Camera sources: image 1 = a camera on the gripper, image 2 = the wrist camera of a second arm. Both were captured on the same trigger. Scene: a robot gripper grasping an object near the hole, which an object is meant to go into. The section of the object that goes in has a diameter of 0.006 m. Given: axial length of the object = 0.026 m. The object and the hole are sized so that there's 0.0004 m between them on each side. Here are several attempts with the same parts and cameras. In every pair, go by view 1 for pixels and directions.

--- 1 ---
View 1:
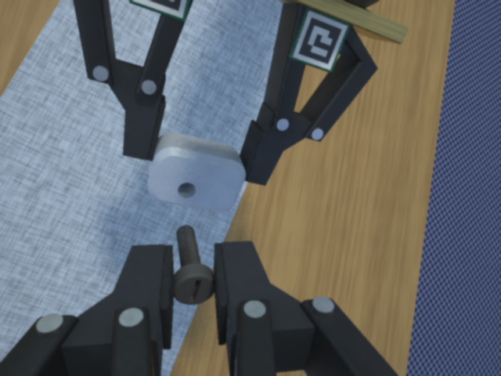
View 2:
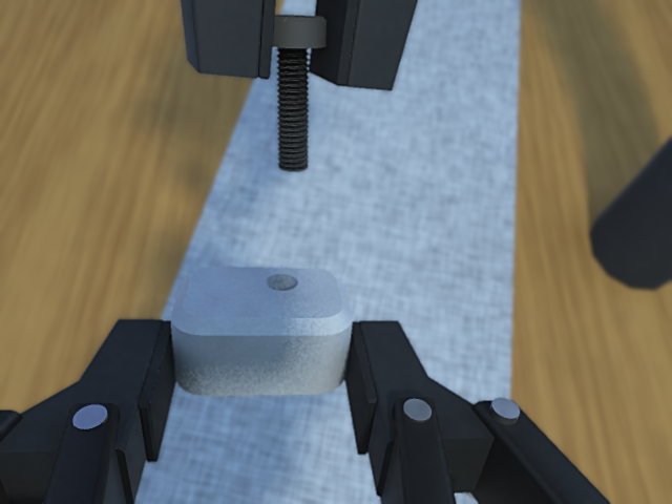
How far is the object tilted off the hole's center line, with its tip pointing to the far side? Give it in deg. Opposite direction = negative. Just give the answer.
0

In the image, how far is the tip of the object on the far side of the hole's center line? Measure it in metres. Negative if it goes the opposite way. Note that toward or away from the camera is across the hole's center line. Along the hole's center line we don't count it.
+0.0011

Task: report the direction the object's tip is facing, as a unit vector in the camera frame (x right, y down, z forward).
[-0.25, -0.49, 0.83]

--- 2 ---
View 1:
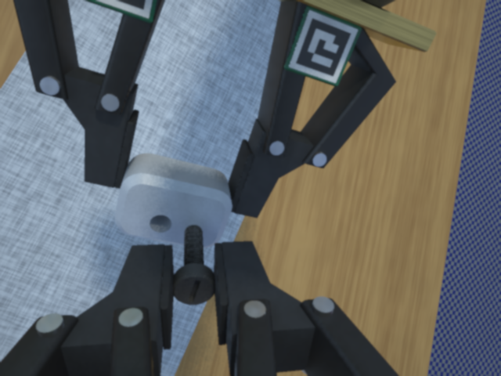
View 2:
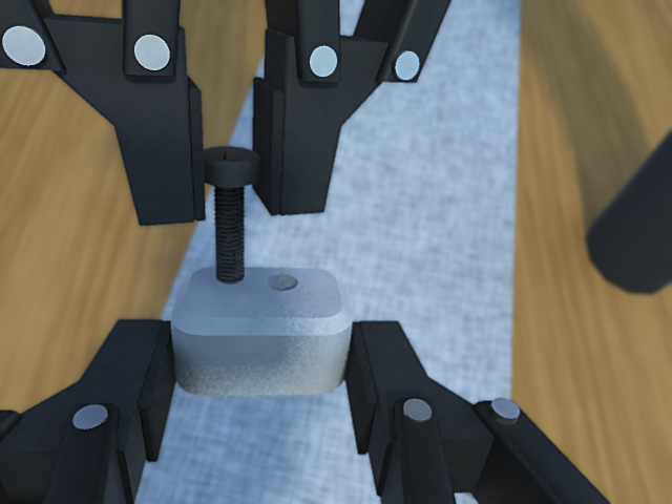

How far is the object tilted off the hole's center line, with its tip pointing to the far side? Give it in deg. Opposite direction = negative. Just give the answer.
0

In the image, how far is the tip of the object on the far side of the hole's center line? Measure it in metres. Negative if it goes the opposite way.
+0.0020

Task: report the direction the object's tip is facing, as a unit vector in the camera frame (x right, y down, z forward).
[-0.14, -0.49, 0.86]

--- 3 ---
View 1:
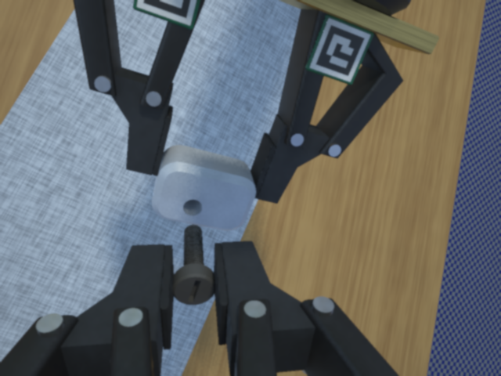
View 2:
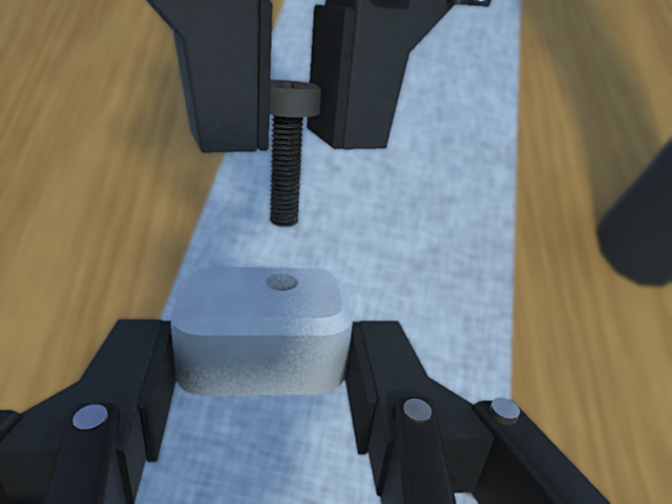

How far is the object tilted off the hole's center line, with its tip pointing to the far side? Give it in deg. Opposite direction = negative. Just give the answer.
0

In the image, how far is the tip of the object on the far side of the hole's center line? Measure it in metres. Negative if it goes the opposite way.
+0.0002

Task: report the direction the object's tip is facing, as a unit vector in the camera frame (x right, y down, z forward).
[-0.15, -0.50, 0.85]

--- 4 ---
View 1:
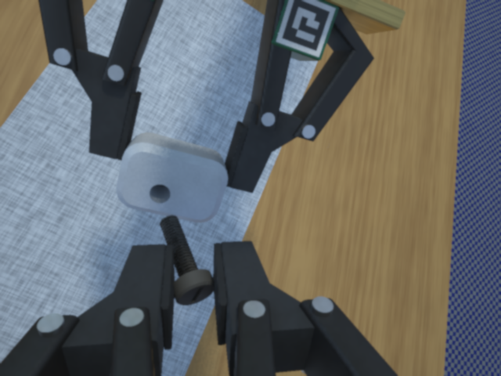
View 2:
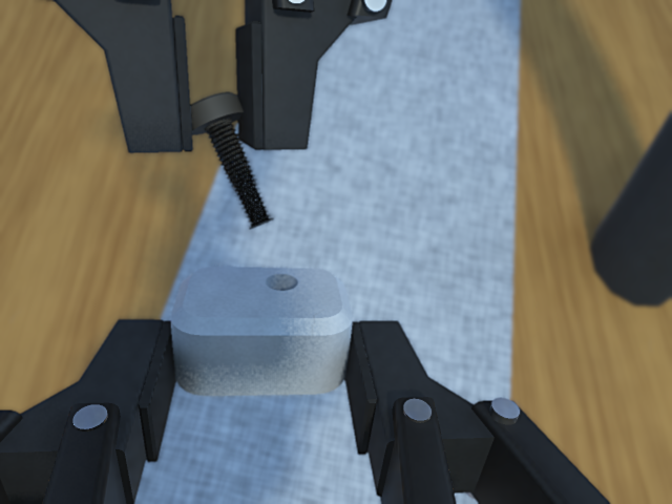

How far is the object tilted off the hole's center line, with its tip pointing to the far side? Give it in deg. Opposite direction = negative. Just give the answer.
-24

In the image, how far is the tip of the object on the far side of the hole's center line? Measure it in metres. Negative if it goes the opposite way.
+0.0036

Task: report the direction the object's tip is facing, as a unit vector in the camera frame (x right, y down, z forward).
[-0.42, -0.72, 0.56]
